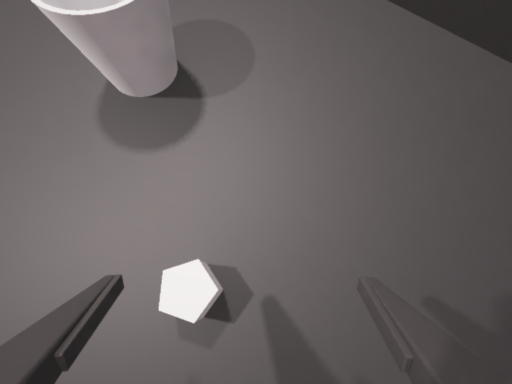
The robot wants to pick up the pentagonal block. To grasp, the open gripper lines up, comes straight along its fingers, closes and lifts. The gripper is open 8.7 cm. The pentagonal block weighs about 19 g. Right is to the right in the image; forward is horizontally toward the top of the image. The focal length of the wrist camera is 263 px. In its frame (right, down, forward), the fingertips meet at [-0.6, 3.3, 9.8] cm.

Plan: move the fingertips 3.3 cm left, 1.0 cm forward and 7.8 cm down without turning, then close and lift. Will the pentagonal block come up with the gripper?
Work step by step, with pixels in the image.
Open fingertips: [130, 267] and [262, 268]
Their height above the table: 0.6 cm
Way in: clear.
The fingers overlap it by 3.3 cm from their tips.
Width at the pads: 3.1 cm
Once gripped, the pads press on it head-on.
Weight: about 19 g
Center of mass: [192, 289]
The pads can hold that.
Answer: Yes.

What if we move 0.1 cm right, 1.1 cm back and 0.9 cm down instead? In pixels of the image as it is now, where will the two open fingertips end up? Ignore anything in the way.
[132, 310] and [355, 311]

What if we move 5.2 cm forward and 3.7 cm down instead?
[169, 186] and [321, 187]

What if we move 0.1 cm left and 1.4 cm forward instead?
[128, 243] and [351, 245]

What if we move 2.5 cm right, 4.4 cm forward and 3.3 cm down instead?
[211, 197] and [369, 199]

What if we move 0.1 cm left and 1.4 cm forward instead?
[128, 242] and [351, 244]

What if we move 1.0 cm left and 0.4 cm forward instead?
[98, 269] and [329, 271]
